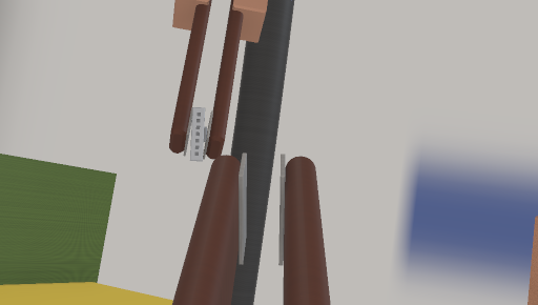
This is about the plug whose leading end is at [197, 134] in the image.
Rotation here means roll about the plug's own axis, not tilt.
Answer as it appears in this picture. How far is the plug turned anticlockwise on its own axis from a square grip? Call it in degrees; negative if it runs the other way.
7.0
